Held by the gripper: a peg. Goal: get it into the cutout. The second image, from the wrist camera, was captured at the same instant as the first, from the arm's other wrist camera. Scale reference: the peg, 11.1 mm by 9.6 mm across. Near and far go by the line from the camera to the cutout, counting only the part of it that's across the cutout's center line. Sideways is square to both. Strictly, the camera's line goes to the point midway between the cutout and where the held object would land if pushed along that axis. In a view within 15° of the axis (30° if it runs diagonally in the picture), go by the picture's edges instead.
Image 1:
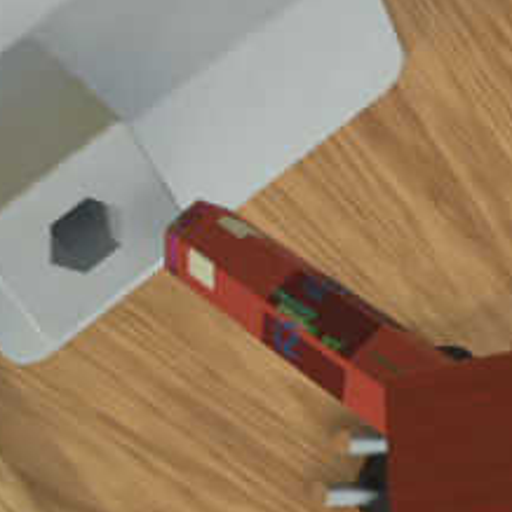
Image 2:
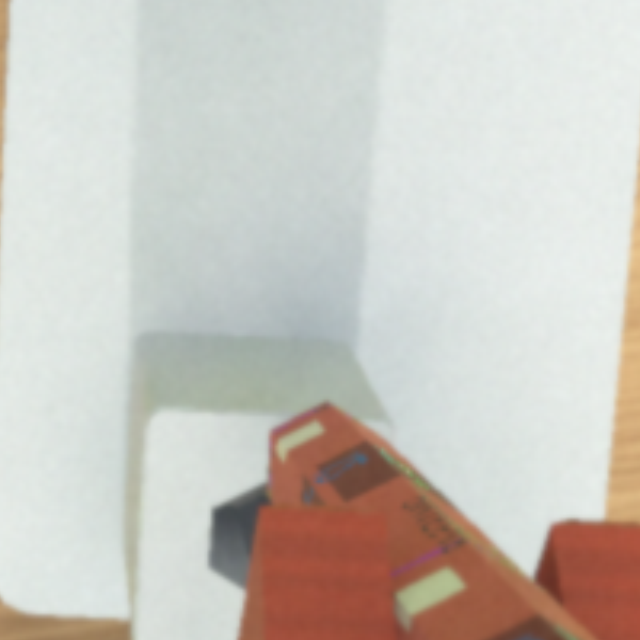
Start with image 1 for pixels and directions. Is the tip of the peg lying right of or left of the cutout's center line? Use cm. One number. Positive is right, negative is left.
0.97
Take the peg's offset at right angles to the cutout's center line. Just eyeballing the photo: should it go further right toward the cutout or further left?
It should go further left.
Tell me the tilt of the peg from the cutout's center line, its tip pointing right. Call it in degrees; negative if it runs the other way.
-7
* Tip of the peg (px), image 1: [196, 238]
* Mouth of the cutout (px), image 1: [86, 235]
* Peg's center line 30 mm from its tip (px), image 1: [359, 354]
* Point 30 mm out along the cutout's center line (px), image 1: [203, 367]
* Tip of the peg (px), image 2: [323, 464]
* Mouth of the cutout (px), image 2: [263, 540]
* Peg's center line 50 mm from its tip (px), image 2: [448, 614]
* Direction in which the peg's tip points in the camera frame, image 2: [0.00, -0.05, 1.00]
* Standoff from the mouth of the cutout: 0.90 cm
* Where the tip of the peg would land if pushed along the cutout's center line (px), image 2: [311, 433]
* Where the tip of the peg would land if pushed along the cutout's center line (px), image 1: [162, 204]
